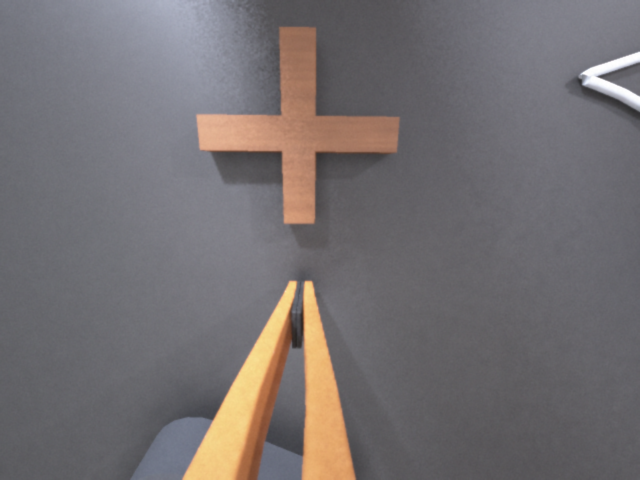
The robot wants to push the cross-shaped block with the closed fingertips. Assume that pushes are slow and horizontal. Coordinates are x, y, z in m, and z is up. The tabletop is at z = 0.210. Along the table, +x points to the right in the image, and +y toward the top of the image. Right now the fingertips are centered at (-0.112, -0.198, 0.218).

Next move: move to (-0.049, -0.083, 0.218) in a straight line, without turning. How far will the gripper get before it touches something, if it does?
About 0.085 m
